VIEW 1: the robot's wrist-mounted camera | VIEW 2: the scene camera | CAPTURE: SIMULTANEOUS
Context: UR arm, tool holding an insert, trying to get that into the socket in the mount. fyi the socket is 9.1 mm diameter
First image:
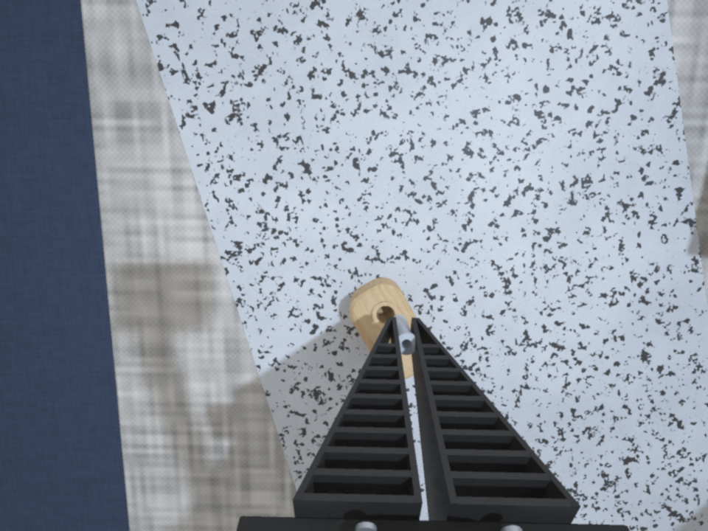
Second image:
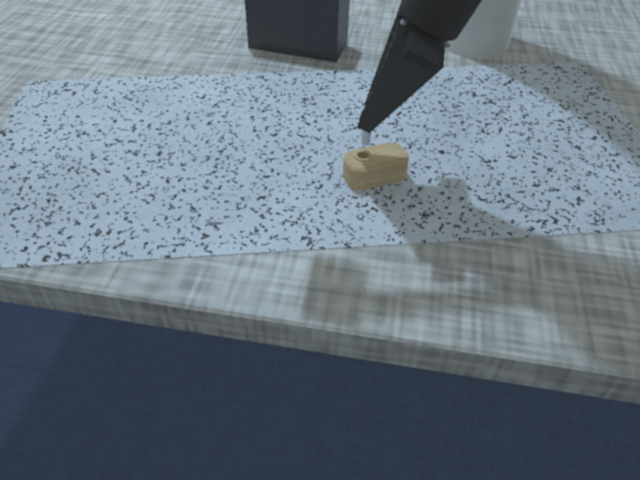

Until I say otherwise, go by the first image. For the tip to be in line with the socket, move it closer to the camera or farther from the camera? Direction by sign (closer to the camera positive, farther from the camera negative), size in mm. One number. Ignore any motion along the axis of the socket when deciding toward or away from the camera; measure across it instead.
2.5

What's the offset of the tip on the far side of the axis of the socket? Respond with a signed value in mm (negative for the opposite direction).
2.5

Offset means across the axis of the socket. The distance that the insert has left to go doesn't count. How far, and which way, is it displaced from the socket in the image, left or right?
5.7 mm right
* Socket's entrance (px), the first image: (385, 314)
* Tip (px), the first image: (399, 321)
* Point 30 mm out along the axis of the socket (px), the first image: (389, 335)
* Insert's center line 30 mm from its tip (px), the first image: (406, 343)
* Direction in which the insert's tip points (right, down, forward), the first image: [0.01, -0.17, 0.99]
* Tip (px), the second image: (365, 143)
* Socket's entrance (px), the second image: (363, 154)
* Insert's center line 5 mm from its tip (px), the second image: (366, 137)
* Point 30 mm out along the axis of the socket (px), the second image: (365, 122)
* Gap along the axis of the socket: 7.1 mm
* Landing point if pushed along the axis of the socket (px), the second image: (365, 150)
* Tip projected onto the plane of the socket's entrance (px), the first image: (398, 316)
